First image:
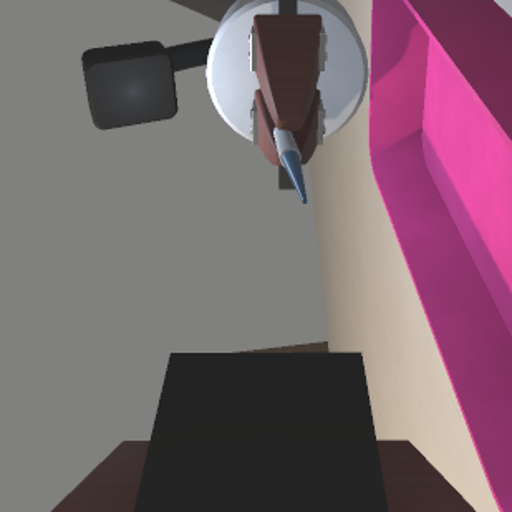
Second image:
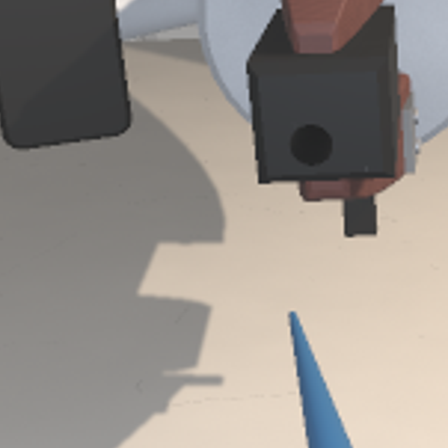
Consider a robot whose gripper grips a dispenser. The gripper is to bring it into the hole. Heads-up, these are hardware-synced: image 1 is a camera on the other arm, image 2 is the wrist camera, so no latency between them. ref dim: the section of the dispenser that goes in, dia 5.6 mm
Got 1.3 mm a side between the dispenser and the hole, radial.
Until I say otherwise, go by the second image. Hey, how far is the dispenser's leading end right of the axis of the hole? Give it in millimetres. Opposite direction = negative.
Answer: 4
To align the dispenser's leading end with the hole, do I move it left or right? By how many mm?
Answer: Left, 4 mm
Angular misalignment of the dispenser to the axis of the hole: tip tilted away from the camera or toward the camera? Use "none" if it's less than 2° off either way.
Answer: Away
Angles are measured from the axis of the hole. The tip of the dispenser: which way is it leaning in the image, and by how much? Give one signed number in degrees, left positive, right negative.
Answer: 11.0°
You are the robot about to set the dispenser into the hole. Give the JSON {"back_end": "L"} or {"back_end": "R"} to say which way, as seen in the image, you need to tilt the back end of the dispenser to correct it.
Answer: {"back_end": "L"}
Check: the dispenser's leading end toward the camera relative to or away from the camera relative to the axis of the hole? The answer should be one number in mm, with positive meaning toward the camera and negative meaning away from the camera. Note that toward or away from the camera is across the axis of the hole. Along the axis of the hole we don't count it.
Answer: -2
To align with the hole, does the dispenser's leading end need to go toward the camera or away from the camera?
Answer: Toward
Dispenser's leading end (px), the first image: (304, 201)
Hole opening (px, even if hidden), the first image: (296, 407)
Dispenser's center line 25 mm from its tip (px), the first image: (296, 176)
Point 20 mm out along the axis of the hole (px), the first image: (294, 313)
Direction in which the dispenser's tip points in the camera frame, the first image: [0.06, 0.14, -0.99]
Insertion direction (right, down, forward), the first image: [0.00, 0.35, -0.94]
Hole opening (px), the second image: (311, 145)
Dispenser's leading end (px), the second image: (292, 315)
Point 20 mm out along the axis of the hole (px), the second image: (300, 181)
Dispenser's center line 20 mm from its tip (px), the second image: (310, 378)
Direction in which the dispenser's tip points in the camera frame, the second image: [-0.24, -0.28, 0.93]
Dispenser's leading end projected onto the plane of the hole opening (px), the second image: (328, 161)
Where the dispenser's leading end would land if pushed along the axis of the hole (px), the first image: (320, 424)
